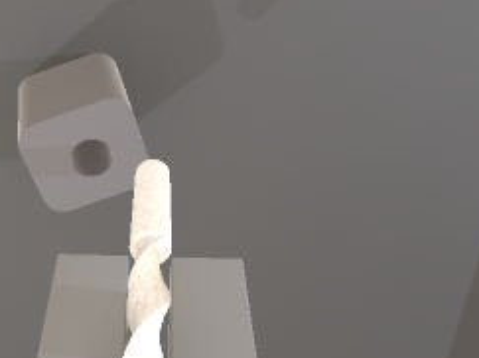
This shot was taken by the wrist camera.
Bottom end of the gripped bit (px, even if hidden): (152, 173)
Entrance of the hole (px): (91, 158)
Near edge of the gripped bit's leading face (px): (150, 161)
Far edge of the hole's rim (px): (96, 175)
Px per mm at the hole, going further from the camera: 4.3
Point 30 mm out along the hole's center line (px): (108, 244)
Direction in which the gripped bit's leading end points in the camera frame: [0.01, -0.47, 0.88]

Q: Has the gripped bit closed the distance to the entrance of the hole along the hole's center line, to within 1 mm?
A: No
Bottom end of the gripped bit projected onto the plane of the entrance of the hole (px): (145, 153)

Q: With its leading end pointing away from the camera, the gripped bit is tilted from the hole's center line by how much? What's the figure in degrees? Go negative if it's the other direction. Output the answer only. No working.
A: 7

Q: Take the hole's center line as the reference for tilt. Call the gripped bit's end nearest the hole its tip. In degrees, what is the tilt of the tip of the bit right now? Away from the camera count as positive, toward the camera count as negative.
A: +7°

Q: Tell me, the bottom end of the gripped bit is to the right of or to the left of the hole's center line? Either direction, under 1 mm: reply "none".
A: Right
